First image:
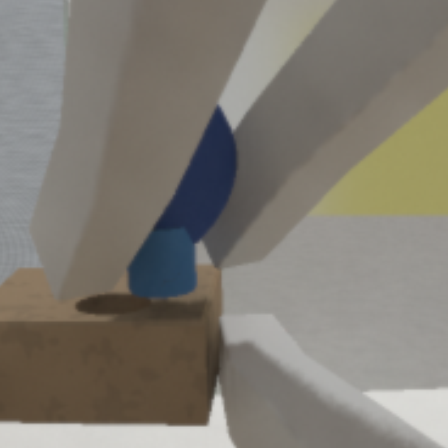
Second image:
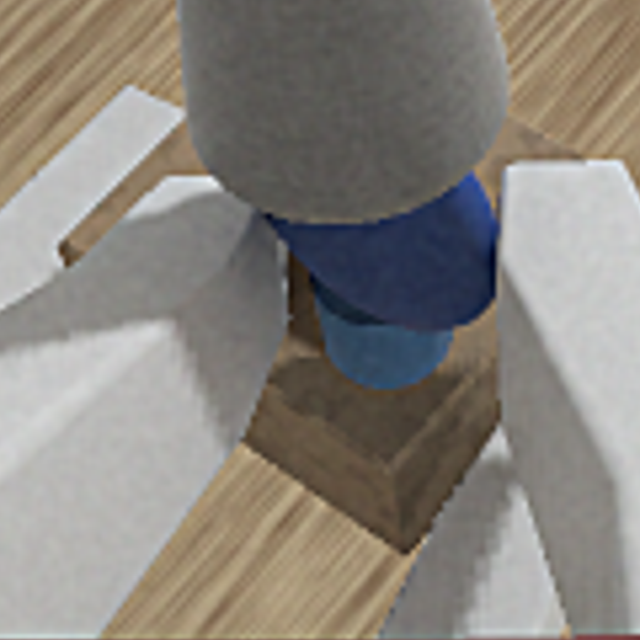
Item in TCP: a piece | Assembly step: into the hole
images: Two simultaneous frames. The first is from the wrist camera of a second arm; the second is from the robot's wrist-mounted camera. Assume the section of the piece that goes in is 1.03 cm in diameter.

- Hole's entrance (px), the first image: [112, 303]
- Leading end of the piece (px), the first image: [162, 289]
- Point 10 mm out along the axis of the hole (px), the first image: [108, 239]
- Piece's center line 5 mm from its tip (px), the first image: [161, 256]
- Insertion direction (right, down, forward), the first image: [0.07, 0.95, 0.30]
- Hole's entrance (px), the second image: [322, 296]
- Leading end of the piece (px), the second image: [389, 335]
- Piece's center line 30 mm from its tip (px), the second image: [349, 107]
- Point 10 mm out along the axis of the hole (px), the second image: [307, 229]
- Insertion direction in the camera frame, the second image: [0.12, 0.59, 0.80]
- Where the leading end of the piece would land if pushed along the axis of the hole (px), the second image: [391, 350]
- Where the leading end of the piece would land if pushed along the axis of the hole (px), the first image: [163, 304]

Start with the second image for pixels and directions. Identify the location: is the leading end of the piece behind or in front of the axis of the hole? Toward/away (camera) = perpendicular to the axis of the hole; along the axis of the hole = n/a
In front

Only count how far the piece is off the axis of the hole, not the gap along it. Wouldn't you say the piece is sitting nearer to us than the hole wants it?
Yes

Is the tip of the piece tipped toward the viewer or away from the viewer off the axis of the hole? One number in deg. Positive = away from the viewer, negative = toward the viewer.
0

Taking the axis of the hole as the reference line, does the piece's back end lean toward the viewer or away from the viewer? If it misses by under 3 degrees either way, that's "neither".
neither

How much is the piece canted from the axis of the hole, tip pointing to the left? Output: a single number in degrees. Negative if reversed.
0
